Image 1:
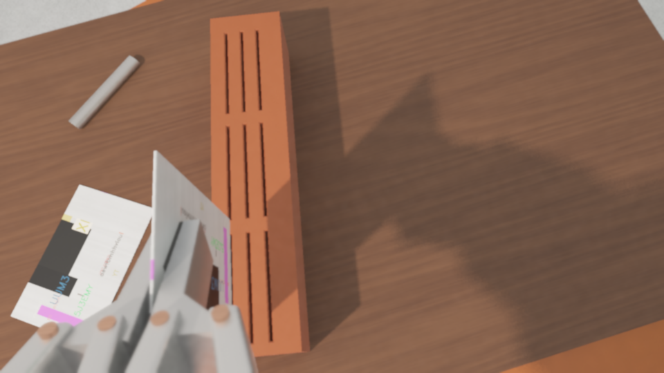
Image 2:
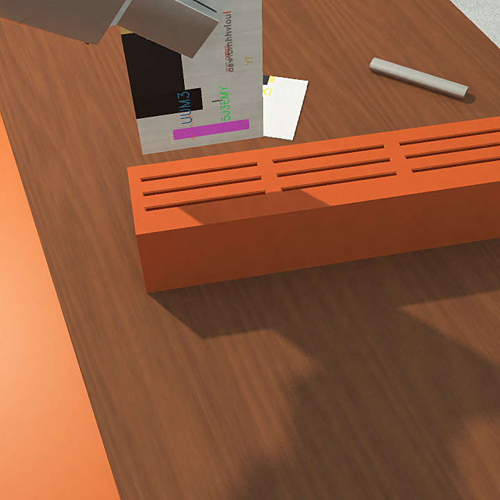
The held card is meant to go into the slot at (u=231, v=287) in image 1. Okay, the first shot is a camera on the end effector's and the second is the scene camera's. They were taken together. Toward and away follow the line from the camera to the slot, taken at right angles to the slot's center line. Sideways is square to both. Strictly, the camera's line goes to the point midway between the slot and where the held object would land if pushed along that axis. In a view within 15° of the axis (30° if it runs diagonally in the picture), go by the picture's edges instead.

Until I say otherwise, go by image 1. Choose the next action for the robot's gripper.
Move the held card 4 mm down in the image and 3 mm away from the camera. Then guide it straight in.
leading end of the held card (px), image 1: (230, 276)
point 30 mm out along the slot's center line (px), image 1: (214, 278)
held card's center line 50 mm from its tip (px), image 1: (194, 258)
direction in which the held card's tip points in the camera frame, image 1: [0.05, 0.31, 0.95]
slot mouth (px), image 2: (200, 171)
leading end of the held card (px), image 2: (203, 145)
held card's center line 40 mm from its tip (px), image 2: (196, 71)
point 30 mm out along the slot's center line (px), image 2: (196, 122)
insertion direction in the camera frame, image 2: [0.00, 0.63, 0.77]
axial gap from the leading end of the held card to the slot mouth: 21 mm
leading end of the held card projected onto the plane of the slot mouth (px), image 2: (205, 178)
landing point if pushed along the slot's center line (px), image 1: (240, 282)
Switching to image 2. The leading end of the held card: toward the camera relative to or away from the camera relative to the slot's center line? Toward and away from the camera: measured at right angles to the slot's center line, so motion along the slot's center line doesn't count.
toward
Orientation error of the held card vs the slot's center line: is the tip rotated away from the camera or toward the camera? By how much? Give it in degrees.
toward, 0.2°
